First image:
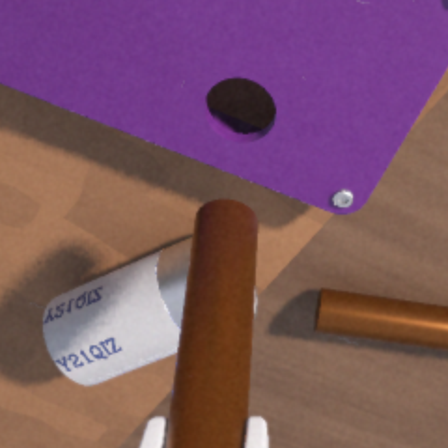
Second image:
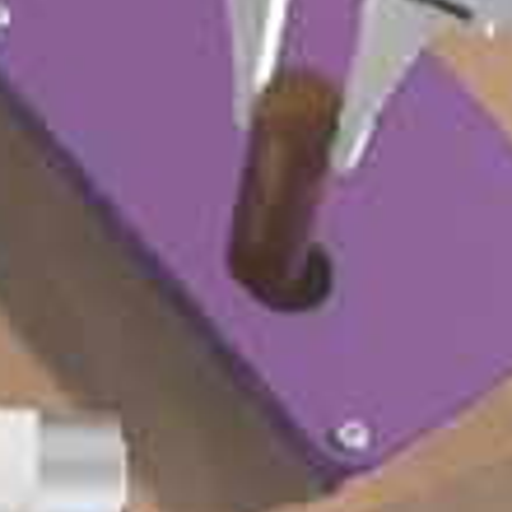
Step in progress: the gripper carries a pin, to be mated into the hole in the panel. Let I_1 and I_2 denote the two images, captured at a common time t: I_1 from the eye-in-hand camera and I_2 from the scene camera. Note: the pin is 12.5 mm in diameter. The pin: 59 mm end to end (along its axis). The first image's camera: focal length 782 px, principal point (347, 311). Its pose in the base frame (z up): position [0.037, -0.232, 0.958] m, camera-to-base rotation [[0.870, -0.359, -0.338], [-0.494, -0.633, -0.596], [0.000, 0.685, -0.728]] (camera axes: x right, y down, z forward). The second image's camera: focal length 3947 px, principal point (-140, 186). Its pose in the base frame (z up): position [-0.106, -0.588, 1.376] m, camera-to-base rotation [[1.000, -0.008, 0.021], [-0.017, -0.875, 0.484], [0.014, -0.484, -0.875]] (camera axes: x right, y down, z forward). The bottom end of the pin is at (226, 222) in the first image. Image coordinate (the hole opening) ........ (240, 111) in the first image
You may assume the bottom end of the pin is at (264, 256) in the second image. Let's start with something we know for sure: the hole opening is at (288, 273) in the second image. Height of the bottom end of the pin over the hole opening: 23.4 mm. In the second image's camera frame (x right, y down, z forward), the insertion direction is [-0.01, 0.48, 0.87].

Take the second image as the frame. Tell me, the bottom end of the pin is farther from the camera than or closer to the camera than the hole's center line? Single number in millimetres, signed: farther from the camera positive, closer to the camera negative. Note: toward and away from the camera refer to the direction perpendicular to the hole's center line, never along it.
-10.8
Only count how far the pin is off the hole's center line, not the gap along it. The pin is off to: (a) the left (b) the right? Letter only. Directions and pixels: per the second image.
a
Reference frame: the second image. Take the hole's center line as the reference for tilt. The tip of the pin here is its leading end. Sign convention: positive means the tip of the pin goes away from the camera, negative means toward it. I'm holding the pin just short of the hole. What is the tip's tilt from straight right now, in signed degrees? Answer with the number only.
6.7
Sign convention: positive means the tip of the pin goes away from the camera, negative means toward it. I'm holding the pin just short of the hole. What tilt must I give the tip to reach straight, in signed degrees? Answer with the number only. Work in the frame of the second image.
-6.7
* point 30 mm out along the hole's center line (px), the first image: (223, 193)
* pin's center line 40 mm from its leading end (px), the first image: (211, 390)
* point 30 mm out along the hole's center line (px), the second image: (309, 183)
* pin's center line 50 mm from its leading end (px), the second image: (295, 130)
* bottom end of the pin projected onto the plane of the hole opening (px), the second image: (249, 324)
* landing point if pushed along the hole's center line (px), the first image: (238, 158)
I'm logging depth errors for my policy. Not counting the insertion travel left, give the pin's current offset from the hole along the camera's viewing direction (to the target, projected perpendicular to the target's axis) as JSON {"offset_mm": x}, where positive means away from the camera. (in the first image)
{"offset_mm": 11.5}
